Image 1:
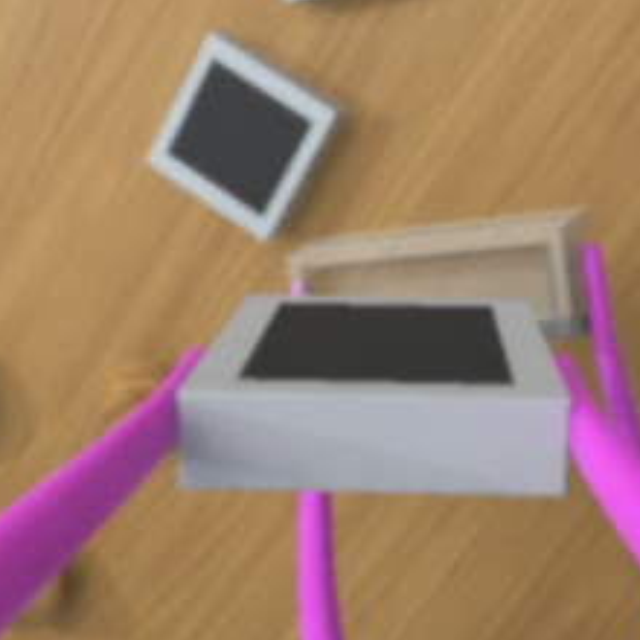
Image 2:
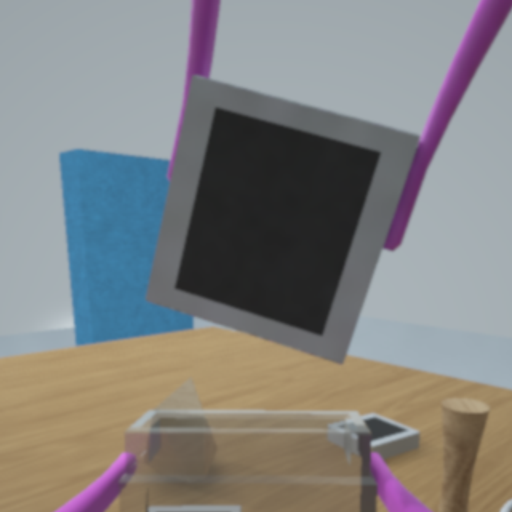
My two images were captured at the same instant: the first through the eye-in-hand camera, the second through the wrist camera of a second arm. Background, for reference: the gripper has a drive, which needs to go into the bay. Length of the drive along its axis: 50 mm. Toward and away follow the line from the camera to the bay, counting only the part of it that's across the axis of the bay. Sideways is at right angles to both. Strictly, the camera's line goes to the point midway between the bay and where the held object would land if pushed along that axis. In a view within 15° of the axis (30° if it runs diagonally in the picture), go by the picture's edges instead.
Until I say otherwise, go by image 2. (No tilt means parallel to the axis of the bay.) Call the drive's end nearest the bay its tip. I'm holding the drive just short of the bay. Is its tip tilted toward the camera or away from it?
Away from the camera.
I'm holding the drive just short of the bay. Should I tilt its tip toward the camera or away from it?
Toward the camera.
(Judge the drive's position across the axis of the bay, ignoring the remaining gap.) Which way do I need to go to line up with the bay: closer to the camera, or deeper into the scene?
Deeper into the scene.
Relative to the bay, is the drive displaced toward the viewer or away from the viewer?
Toward the viewer
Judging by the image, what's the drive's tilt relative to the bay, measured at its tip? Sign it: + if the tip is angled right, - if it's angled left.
-15.4°
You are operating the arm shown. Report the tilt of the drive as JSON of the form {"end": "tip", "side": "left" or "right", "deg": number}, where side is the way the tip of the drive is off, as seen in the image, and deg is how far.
{"end": "tip", "side": "left", "deg": 15.4}
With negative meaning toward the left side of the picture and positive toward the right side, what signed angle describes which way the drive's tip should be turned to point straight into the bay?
+15.4°
